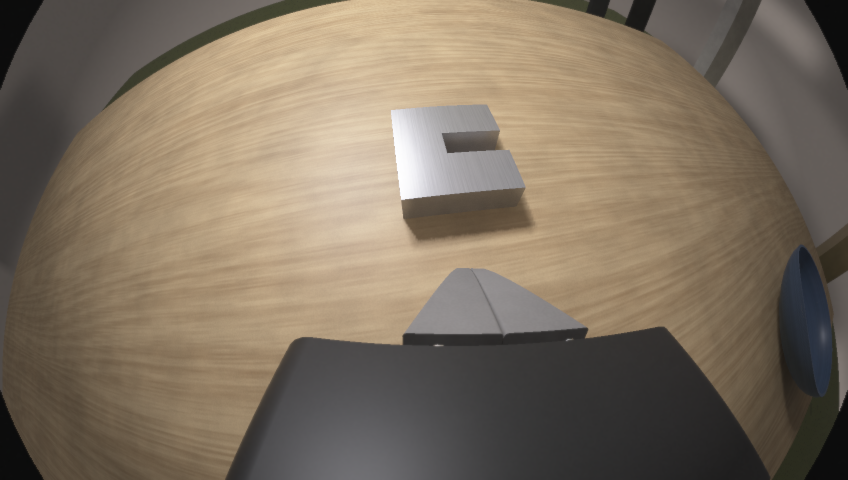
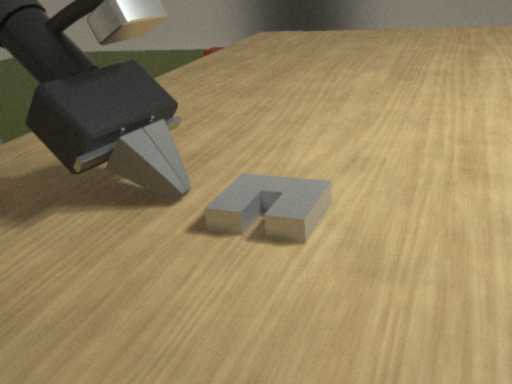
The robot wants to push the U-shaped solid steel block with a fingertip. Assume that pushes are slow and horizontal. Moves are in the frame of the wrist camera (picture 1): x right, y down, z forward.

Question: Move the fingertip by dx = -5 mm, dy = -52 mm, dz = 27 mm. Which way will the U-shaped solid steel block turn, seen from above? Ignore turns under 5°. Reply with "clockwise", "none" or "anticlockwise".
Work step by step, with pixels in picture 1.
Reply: The push goes from (468, 277) to (452, 179).
In picture 1, it goes mostly up.
The center of mass is at (447, 153).
The push's line passes through the center of mass.
Pushing up, through the center of mass, slides it with almost no turn.
Answer: none

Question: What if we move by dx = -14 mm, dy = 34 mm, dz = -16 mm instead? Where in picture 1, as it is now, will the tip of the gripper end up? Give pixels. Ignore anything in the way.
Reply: (440, 358)

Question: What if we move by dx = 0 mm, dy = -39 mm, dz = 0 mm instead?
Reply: (468, 194)
